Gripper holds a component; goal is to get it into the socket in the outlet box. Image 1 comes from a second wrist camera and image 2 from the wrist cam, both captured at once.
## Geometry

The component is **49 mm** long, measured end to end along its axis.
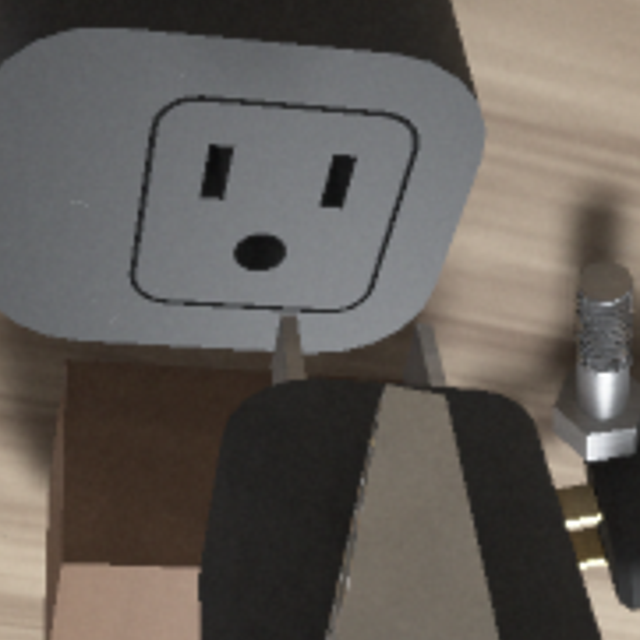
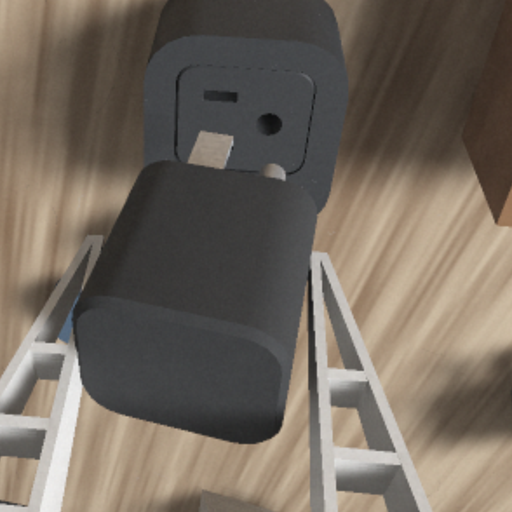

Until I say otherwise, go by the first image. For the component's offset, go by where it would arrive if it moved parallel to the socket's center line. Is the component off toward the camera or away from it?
away
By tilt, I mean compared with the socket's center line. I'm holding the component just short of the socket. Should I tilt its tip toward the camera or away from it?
Toward the camera.
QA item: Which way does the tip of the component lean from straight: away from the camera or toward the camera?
The tip leans 10° away from the camera.
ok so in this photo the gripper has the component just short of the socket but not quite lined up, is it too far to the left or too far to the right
too far to the right
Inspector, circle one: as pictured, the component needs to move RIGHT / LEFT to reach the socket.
Left
